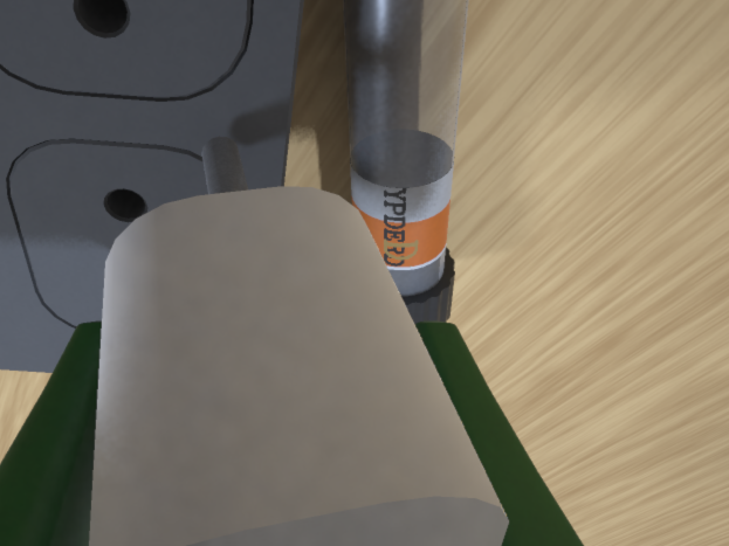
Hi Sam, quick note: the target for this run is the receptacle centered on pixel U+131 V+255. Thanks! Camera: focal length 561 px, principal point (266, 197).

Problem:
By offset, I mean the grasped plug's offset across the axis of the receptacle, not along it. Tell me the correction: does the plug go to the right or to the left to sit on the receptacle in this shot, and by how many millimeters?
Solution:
To the left, 10.8 millimeters

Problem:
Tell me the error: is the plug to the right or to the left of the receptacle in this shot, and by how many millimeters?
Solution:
To the right, 10.8 millimeters

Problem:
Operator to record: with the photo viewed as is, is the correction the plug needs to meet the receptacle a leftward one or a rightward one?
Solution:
Leftward

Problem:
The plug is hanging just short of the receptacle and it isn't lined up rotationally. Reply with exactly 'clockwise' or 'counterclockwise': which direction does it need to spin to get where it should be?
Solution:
clockwise

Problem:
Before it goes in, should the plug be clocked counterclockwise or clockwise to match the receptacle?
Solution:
clockwise

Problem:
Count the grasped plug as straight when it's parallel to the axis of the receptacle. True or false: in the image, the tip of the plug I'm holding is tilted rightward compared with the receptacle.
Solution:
False

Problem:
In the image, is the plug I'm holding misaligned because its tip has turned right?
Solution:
No

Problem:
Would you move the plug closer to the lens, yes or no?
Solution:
No

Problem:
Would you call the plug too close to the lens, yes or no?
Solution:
Yes
